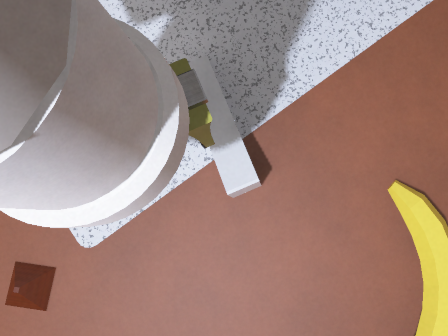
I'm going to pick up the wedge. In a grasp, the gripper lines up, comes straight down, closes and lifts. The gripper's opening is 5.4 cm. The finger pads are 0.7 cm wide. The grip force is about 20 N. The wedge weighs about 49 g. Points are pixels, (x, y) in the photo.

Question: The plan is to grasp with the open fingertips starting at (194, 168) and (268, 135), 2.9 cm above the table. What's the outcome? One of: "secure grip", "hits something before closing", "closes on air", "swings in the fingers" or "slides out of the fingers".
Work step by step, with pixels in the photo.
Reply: Way in: clear.
The fingers overlap it by 0.6 cm from their tips.
Width at the pads: 2.1 cm
Once gripped, the pads press on it head-on.
Weight: about 49 g
Center of mass: (225, 141), 1.1 cm horizontally from the middle of where it's gripped
The pads can hold that.
Answer: secure grip
